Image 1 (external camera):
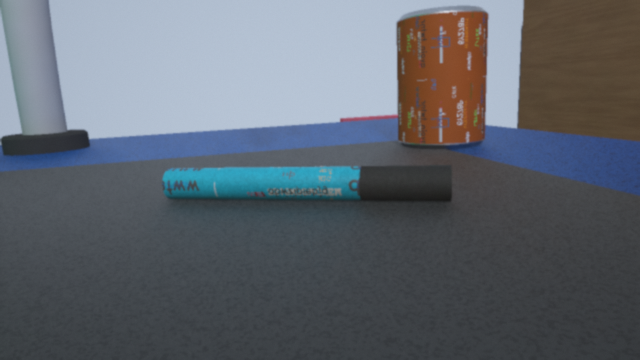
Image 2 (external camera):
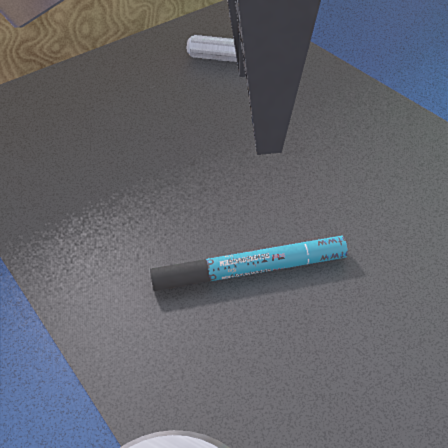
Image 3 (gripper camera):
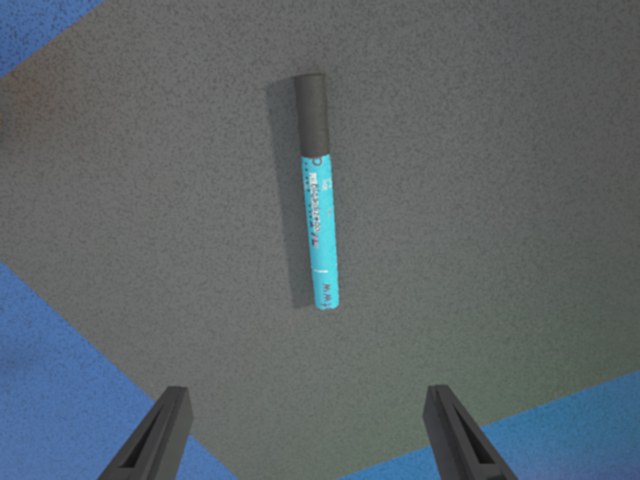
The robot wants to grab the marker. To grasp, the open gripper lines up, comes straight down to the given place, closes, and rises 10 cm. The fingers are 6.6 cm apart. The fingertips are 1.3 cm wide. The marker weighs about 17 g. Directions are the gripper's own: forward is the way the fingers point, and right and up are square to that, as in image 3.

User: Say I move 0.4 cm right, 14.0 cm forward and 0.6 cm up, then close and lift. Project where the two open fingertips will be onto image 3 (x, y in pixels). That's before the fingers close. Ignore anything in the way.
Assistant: [261, 200] and [372, 200]

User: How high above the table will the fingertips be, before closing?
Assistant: 0.3 cm

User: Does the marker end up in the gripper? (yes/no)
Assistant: yes
